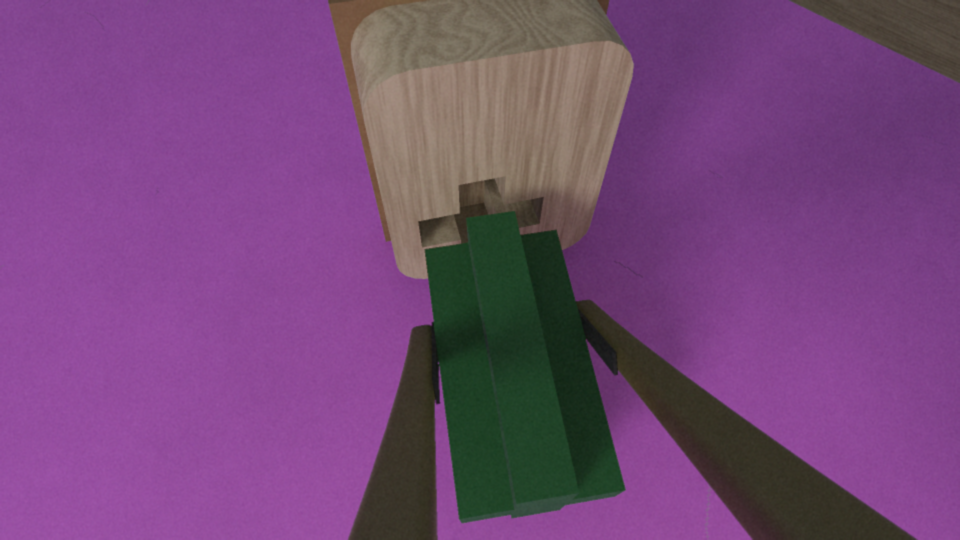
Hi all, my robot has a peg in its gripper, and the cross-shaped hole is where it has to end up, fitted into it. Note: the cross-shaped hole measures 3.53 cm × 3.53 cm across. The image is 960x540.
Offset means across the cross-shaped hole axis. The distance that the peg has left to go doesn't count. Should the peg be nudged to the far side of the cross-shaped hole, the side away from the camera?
Yes

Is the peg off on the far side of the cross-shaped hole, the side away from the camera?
No

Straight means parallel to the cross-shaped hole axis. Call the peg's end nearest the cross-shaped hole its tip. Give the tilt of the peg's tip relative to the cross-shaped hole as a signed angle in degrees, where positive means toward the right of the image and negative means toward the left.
+6°

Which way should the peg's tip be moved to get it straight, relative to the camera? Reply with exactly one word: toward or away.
away

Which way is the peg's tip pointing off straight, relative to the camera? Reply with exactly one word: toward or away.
toward

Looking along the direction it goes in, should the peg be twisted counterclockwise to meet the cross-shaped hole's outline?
No.

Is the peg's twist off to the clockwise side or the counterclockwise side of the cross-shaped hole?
counterclockwise
